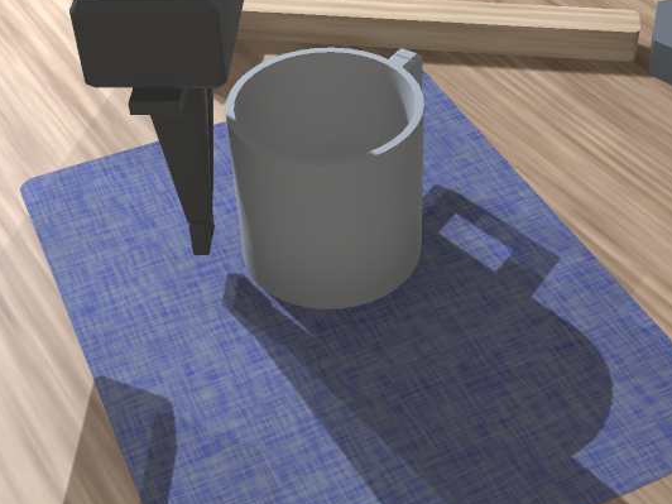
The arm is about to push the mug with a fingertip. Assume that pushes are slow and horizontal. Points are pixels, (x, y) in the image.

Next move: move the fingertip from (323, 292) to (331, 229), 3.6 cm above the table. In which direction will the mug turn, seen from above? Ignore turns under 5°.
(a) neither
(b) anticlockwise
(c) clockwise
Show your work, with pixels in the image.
In the image, it goes mostly up.
The center of mass is at (336, 182). Projected to the push's height, it's at (336, 177).
The push's line passes through the center of mass.
Pushing up, through the center of mass, slides it with almost no turn.
Answer: a
